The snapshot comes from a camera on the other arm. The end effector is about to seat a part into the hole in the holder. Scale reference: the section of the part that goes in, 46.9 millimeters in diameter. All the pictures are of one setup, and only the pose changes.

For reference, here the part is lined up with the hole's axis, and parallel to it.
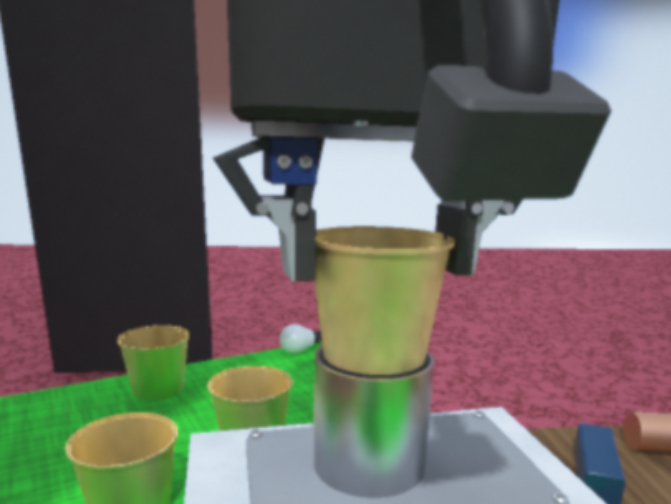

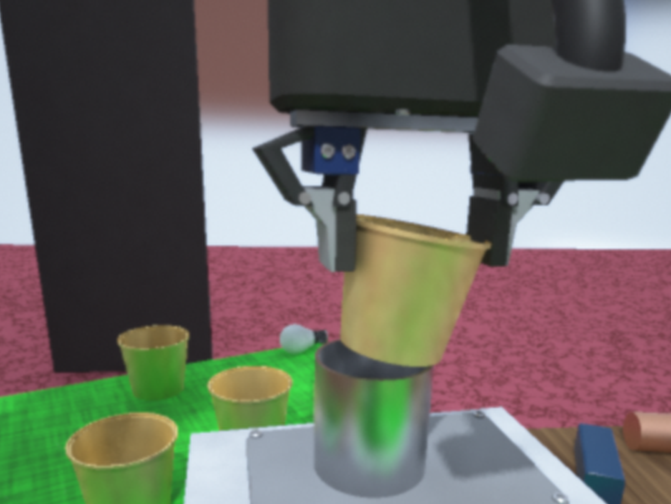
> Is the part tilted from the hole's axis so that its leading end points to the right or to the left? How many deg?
Left, 9°
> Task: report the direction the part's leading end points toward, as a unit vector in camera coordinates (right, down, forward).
[-0.18, 0.95, 0.26]

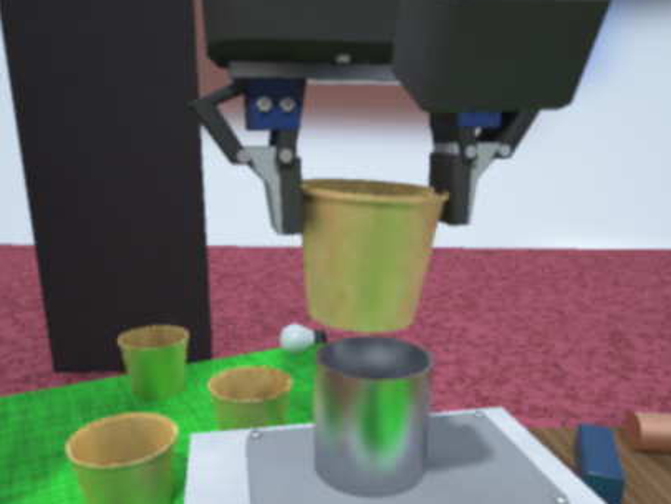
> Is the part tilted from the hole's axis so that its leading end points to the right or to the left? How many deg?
Left, 2°
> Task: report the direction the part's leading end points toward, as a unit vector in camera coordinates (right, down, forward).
[-0.06, 0.94, 0.34]

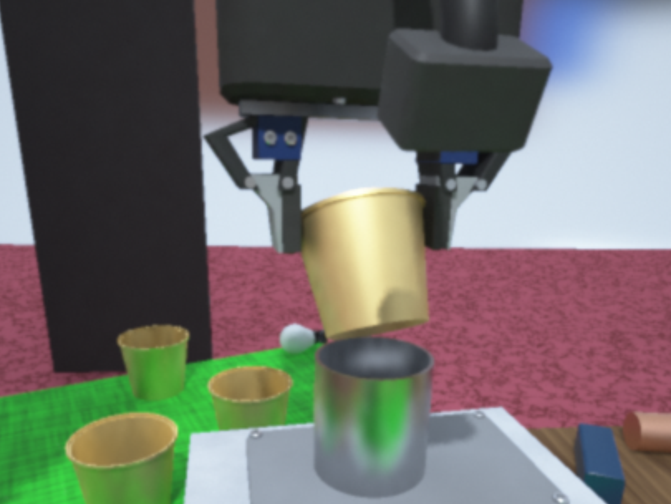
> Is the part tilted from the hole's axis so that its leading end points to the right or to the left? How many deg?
Right, 13°
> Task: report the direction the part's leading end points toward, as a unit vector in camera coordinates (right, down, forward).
[0.17, 0.98, -0.13]

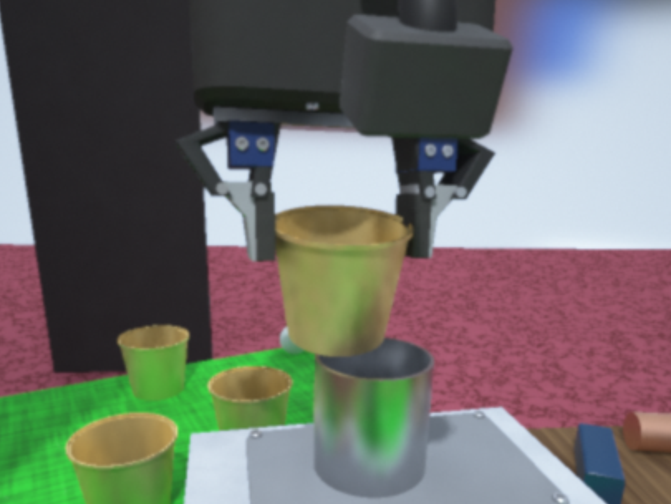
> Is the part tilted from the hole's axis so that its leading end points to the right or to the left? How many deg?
Left, 2°
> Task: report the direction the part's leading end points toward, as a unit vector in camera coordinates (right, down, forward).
[-0.05, 0.90, 0.44]

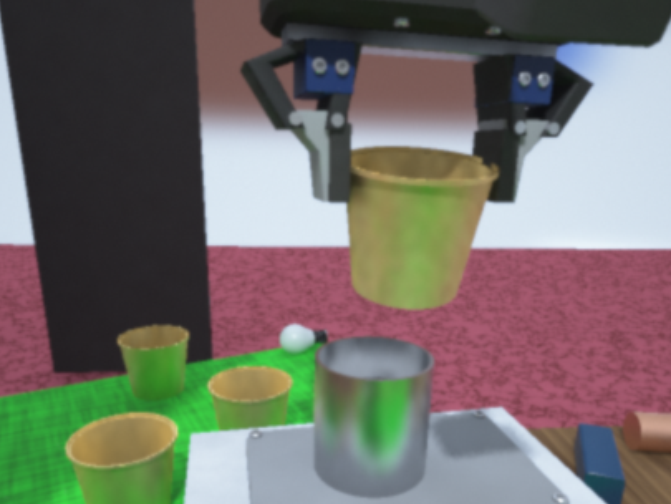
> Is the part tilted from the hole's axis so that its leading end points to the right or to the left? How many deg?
Left, 2°
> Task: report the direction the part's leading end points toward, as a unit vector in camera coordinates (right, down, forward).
[-0.05, 0.88, 0.47]

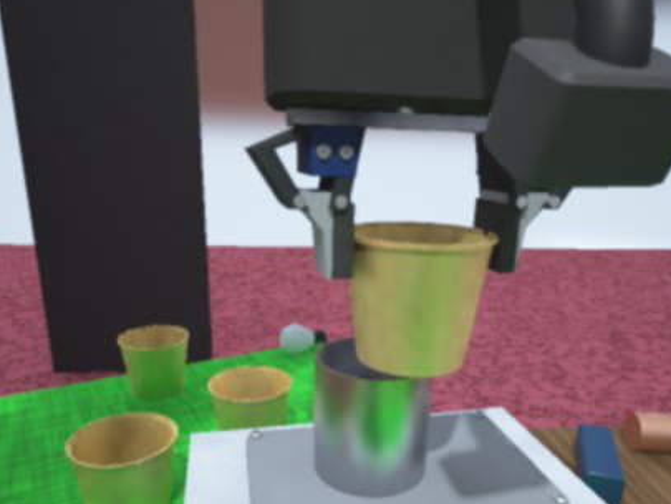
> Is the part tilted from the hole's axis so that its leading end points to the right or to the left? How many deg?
0°
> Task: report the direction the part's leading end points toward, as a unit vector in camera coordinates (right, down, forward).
[-0.03, 0.95, 0.30]

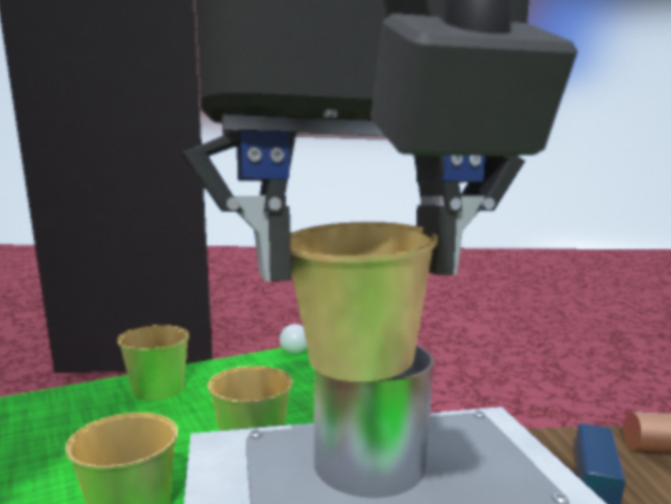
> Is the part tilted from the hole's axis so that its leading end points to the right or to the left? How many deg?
Right, 3°
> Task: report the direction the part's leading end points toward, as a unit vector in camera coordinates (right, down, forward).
[0.03, 0.93, 0.37]
